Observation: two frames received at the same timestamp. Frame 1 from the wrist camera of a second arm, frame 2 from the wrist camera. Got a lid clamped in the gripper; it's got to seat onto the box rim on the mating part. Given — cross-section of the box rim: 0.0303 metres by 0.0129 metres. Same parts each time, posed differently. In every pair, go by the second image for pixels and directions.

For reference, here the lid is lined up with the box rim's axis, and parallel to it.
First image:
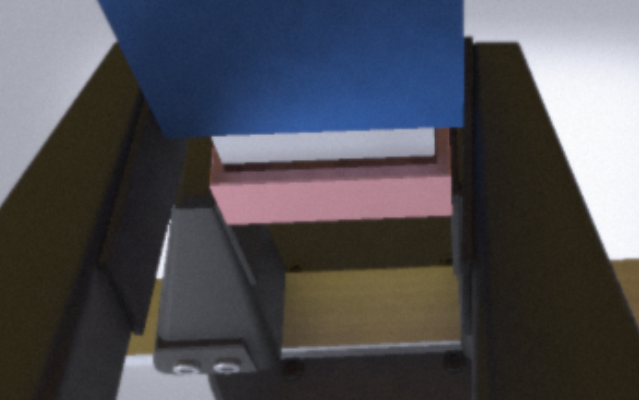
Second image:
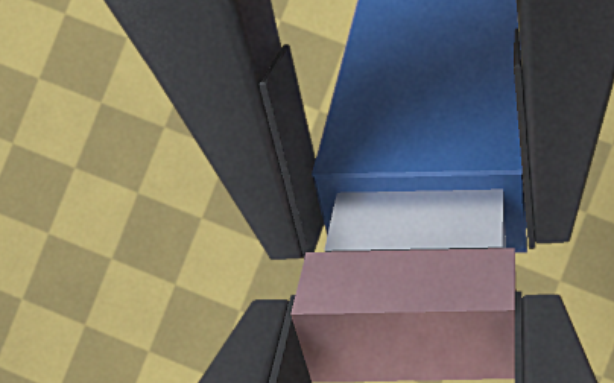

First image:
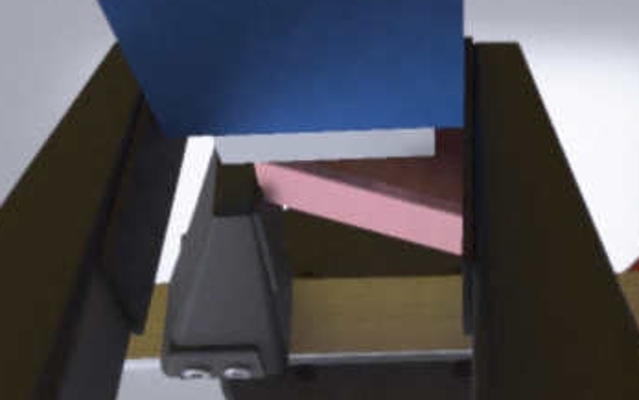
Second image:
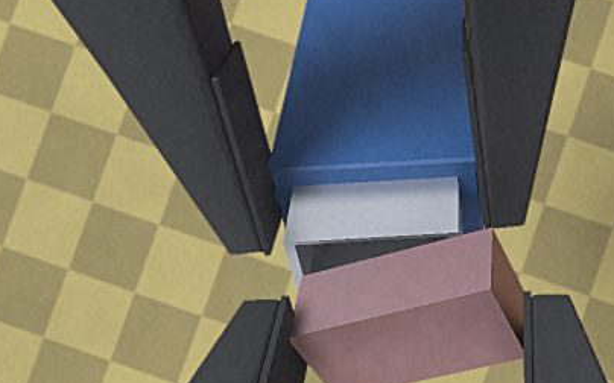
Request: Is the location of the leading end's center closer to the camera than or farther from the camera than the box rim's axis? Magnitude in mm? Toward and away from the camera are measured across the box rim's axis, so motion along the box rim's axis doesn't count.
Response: 2 mm closer
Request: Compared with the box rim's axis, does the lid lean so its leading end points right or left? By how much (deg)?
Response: 3° right
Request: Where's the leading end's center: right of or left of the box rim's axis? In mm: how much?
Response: 7 mm right
